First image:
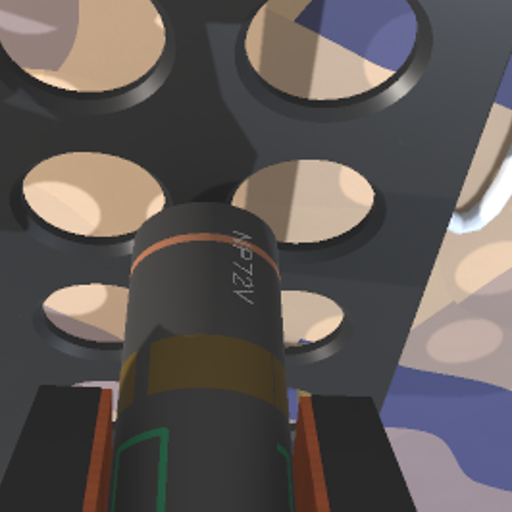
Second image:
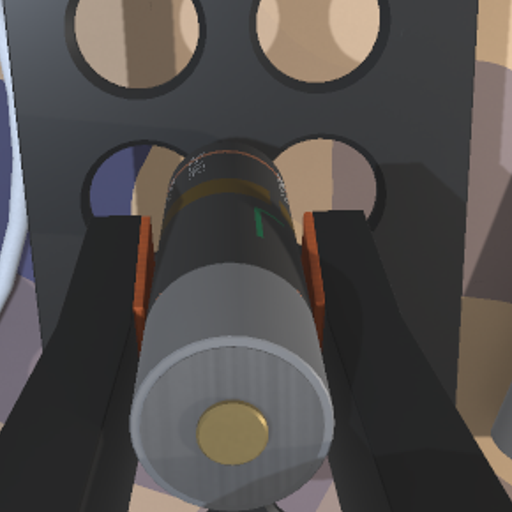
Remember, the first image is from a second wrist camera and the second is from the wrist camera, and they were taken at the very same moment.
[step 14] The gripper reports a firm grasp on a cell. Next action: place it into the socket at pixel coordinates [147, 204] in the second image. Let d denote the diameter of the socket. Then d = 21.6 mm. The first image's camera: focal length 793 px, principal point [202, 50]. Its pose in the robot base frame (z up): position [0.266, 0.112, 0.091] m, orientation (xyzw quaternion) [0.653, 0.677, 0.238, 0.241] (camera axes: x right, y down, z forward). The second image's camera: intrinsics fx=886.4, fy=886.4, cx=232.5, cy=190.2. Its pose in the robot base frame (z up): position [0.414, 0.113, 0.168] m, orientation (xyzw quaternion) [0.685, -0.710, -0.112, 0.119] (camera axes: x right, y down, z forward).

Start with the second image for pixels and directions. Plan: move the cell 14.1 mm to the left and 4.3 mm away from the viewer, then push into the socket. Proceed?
Yes. It's already straight, so go ahead.
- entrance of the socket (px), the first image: [303, 215]
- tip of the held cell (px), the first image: [205, 246]
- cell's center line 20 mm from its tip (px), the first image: [203, 376]
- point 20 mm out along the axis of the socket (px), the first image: [316, 338]
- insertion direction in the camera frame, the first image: [0.02, -0.64, 0.77]
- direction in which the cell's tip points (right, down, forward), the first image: [0.02, -0.63, 0.78]
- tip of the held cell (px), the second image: [226, 197]
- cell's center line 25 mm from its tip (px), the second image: [228, 254]
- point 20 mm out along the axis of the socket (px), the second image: [137, 245]
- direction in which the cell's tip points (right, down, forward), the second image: [-0.01, -0.33, 0.94]
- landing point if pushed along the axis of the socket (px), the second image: [226, 189]
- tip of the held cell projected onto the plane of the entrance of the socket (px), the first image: [205, 221]
